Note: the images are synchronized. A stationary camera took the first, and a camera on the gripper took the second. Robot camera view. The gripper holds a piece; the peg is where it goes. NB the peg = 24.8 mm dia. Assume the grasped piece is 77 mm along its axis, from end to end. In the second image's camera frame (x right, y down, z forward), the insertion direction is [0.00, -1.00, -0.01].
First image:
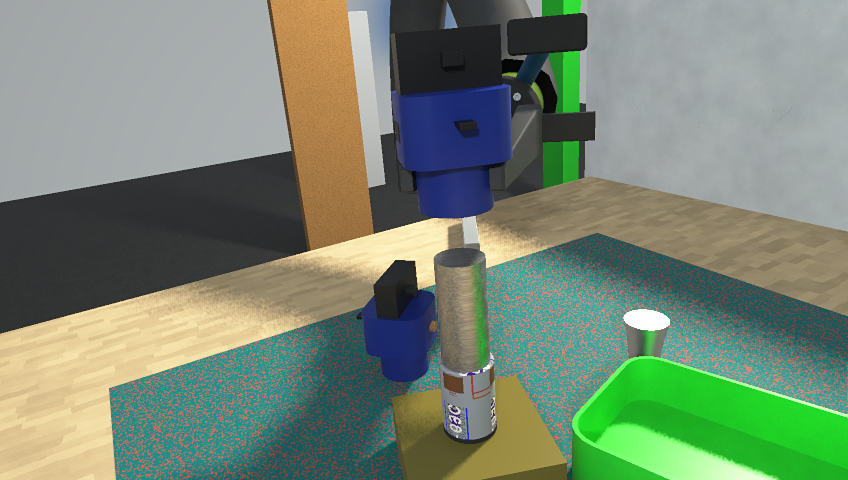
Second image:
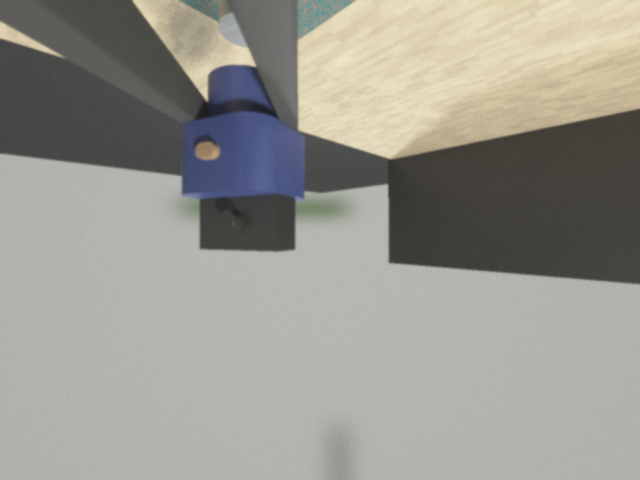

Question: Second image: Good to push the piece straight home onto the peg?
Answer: Yes. It's lined up and straight, so slide it straight on.
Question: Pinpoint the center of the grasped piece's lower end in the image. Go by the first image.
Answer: (456, 207)
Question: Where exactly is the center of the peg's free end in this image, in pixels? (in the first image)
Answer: (459, 257)
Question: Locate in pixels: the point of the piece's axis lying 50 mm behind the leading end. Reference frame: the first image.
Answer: (448, 95)
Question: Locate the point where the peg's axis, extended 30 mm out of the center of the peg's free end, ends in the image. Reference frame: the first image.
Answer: (455, 196)
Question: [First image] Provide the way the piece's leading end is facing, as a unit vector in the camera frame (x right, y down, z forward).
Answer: [0.08, 0.94, 0.34]
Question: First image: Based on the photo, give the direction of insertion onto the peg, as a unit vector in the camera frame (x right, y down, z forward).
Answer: [0.08, 0.94, 0.34]
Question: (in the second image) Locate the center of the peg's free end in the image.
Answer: (246, 31)
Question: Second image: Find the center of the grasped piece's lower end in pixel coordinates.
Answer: (246, 84)
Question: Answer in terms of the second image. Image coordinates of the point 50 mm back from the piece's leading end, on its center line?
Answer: (246, 192)
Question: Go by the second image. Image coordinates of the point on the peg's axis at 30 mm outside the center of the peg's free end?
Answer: (246, 96)
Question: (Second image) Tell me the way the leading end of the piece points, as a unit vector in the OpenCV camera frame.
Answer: [0.00, -1.00, 0.00]
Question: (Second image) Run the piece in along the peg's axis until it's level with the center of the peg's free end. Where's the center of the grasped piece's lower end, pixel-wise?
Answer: (246, 31)
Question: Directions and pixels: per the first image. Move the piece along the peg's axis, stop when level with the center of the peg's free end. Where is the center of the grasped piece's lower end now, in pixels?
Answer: (459, 257)
